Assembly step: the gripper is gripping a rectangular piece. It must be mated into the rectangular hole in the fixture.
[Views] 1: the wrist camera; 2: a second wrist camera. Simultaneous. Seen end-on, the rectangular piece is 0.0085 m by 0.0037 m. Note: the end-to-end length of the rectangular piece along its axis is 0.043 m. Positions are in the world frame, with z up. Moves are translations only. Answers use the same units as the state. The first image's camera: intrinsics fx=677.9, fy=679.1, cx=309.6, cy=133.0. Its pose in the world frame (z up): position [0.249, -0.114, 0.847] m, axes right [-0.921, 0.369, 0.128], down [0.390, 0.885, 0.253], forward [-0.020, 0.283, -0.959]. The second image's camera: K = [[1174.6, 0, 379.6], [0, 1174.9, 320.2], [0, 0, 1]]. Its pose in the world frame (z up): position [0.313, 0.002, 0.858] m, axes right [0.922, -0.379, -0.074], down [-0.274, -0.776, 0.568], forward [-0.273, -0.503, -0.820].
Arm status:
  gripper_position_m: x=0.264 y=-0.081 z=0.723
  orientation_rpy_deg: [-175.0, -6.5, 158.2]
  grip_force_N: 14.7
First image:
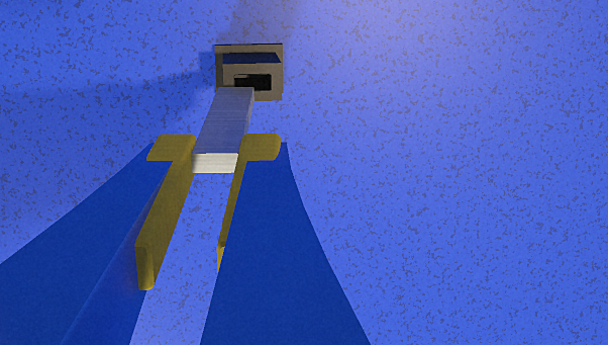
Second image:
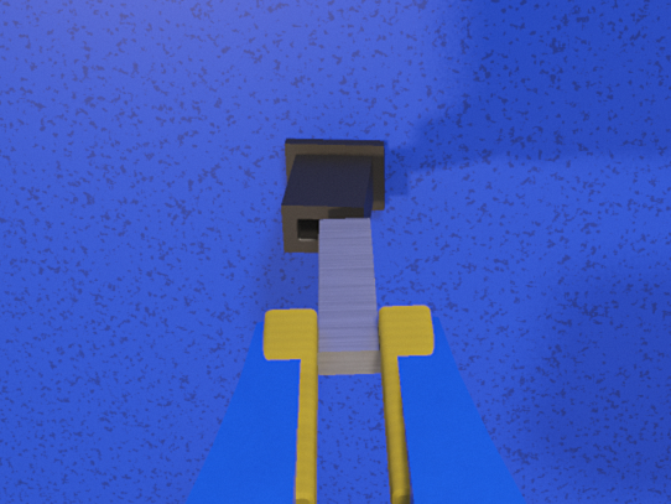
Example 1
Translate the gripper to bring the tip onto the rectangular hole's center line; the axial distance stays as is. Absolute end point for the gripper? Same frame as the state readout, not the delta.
x=0.259 y=-0.082 z=0.723

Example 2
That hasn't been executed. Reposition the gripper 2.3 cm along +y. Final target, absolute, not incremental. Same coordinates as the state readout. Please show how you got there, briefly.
Now at x=0.264 y=-0.081 z=0.723
Move by x=0.000 y=0.023 z=0.000
x: 0.264 + 0.000 = 0.264
y: -0.081 + 0.023 = -0.058
z: 0.723 + 0.000 = 0.723
Answer: x=0.264 y=-0.058 z=0.723
